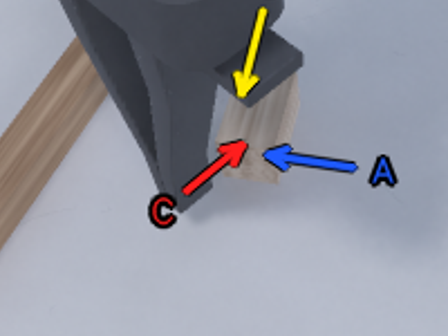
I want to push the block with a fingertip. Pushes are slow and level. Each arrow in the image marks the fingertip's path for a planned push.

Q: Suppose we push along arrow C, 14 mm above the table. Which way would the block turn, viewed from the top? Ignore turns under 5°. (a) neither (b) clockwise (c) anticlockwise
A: a
